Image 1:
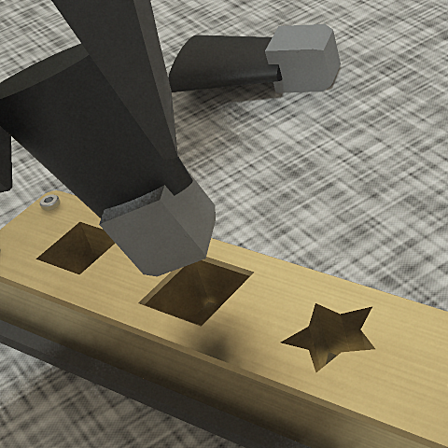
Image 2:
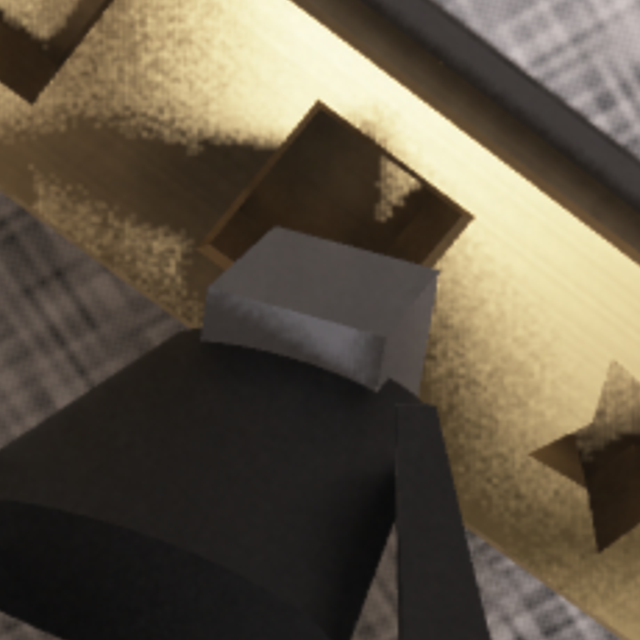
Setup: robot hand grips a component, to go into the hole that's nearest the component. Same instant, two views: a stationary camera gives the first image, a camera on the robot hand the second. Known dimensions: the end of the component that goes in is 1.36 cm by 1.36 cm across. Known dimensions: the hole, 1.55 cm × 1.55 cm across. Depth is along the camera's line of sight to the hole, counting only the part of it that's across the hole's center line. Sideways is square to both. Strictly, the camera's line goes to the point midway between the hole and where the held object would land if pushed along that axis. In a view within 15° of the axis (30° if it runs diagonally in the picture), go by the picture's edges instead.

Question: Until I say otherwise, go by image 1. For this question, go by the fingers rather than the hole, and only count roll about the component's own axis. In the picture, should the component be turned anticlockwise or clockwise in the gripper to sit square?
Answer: anticlockwise

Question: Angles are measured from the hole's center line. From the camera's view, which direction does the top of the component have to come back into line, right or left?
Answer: Right

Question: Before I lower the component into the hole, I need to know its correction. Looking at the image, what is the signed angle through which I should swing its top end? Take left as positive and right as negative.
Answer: -17°

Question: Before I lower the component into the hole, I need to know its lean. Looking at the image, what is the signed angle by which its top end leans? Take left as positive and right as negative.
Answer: 17°

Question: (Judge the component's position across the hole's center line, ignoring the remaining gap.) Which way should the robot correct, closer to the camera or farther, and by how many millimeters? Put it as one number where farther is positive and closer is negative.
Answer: +3 mm

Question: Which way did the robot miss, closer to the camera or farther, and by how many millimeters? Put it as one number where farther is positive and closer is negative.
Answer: -3 mm

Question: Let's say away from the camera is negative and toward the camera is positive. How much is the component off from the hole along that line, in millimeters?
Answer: +3 mm

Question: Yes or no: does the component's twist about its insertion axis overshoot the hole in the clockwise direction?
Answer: No

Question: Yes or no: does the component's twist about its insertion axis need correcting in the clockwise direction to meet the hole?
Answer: Yes

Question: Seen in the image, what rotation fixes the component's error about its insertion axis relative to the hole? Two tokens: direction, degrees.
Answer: clockwise 29

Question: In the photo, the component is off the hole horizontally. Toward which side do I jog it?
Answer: The left side

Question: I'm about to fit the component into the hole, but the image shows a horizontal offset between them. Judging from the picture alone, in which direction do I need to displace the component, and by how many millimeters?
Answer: Left, 1 mm.
